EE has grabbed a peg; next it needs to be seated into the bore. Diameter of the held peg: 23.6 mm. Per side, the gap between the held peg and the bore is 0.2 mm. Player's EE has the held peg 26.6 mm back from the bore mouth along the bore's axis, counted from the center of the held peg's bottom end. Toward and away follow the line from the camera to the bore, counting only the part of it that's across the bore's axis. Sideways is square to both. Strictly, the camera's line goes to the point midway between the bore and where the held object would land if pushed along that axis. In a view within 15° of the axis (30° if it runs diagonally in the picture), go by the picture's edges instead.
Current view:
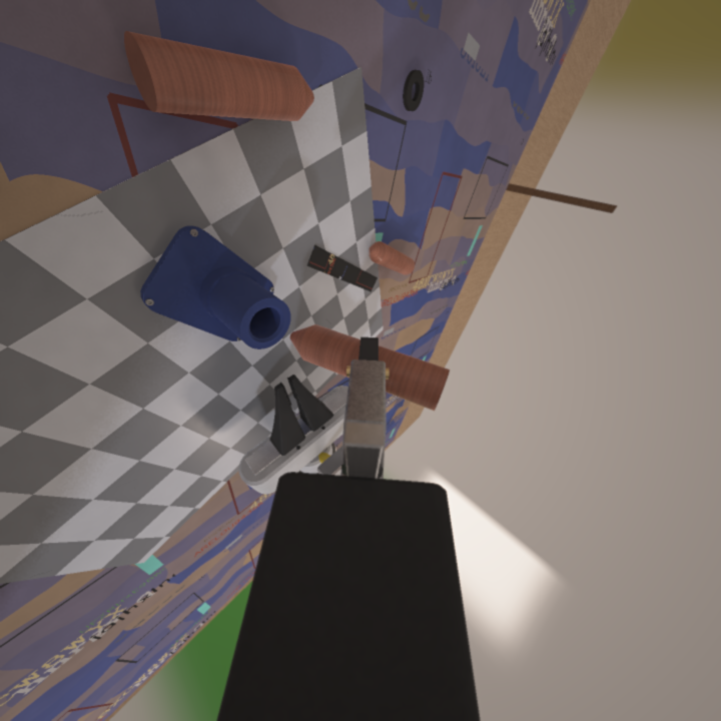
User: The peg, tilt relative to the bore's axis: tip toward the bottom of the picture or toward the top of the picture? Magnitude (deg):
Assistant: Down, 16°

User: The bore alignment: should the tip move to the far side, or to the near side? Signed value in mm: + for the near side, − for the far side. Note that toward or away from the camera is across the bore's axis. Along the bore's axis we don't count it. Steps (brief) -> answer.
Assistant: Tip at (292, 336), bore at (267, 324)
Gap along the axis ≈ 26.6 mm
Pushed straight in, it lands at (269, 317)
Its miss has a component of 3.0 px to the near side
Scale that way ≈ 1.13 px/mm
Offset = 3.0 / 1.13 = 2.7 mm
Answer: -2.7

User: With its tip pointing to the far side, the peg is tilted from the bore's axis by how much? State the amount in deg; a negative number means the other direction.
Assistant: -8
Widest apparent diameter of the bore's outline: 34 px
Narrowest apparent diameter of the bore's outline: 27 px
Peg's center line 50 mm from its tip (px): (363, 361)
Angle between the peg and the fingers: 68°
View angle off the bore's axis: 43°
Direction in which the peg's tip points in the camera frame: [-0.90, -0.34, 0.29]
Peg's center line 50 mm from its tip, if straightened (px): (347, 378)
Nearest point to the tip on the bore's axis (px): (290, 343)
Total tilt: 18°
